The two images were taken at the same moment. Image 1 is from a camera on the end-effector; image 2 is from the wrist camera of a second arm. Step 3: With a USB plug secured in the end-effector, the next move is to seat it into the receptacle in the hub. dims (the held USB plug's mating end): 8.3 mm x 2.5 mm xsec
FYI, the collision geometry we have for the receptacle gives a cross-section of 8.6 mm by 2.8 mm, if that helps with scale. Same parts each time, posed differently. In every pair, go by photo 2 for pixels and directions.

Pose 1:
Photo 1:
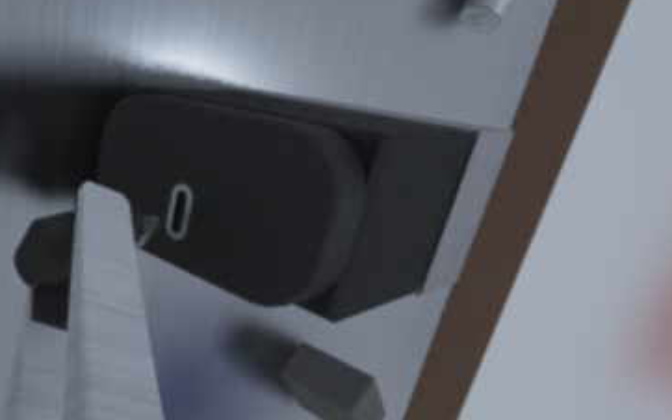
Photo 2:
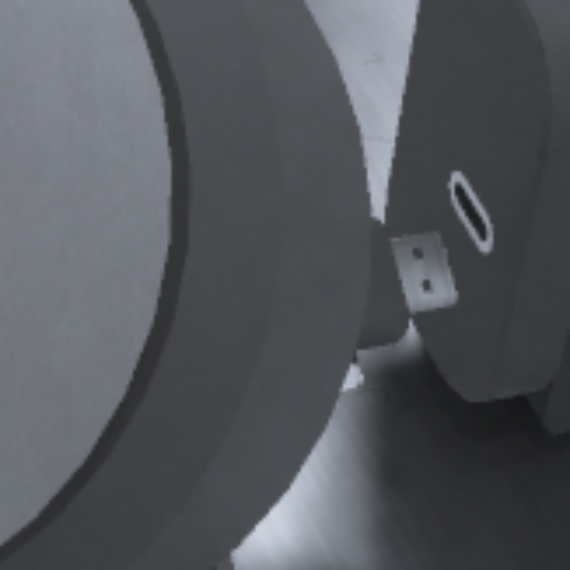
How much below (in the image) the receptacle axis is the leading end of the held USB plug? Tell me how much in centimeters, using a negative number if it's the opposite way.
0.54
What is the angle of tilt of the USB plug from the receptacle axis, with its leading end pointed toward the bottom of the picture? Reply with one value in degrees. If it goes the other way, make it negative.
0.7
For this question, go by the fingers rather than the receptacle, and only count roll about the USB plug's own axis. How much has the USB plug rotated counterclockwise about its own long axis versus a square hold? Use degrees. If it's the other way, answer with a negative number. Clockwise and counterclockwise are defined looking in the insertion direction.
5.5
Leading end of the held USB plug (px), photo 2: (446, 267)
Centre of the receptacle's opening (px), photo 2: (471, 211)

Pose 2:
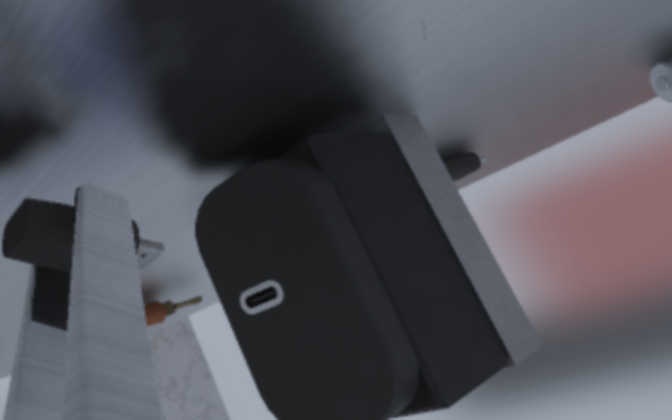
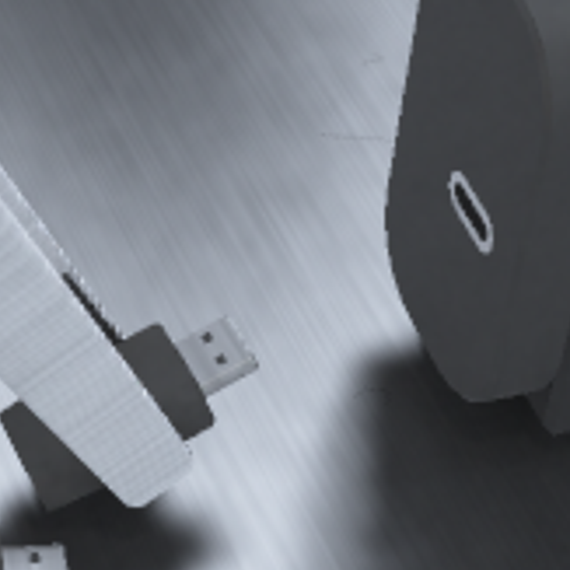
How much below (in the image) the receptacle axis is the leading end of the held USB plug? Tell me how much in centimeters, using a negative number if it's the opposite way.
0.90
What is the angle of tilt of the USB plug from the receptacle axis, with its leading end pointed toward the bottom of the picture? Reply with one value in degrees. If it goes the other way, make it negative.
-17.6
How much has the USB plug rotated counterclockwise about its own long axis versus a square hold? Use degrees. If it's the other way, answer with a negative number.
-8.0
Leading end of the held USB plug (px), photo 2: (243, 340)
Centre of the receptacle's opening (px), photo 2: (471, 211)

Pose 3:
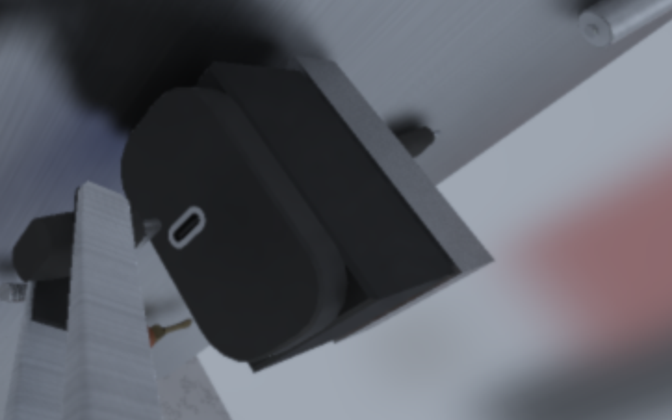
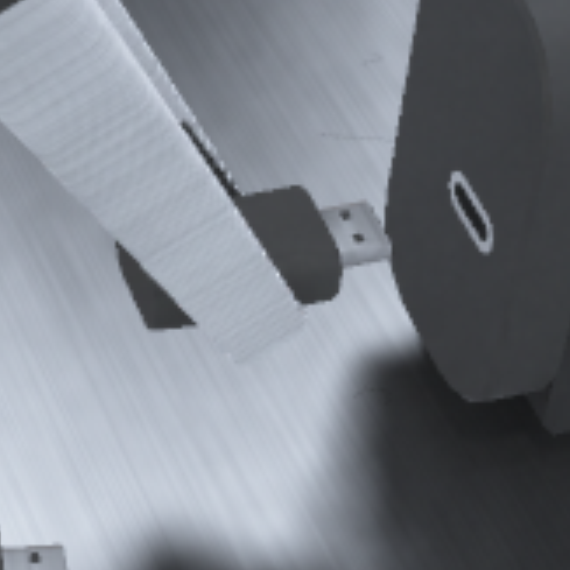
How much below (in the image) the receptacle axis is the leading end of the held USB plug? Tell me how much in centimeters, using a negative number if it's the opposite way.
0.00
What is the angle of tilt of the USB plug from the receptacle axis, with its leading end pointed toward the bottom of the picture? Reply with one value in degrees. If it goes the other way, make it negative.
0.0
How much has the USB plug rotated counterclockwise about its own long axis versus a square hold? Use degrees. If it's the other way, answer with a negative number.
0.0
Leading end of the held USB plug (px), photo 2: (379, 229)
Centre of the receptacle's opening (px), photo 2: (471, 211)

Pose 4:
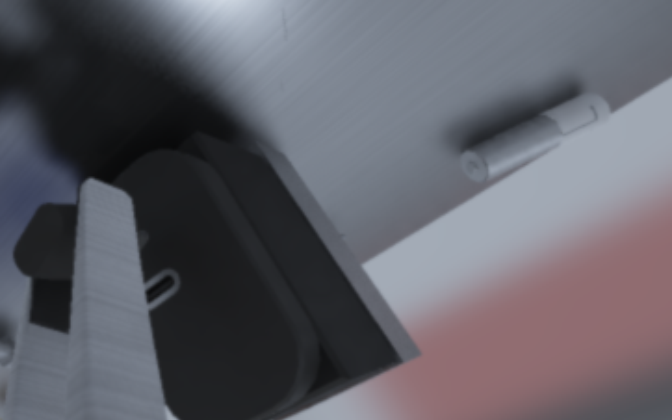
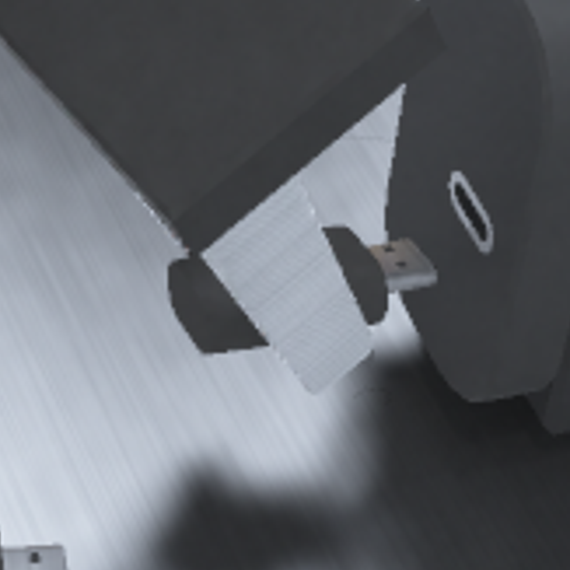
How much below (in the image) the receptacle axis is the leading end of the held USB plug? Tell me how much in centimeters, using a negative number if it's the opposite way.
0.43
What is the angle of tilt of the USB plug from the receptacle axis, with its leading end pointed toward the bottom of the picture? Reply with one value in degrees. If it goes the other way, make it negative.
0.0
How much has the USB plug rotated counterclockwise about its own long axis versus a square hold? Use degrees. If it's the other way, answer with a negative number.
15.7
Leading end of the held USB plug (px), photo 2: (422, 261)
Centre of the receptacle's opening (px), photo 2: (471, 211)
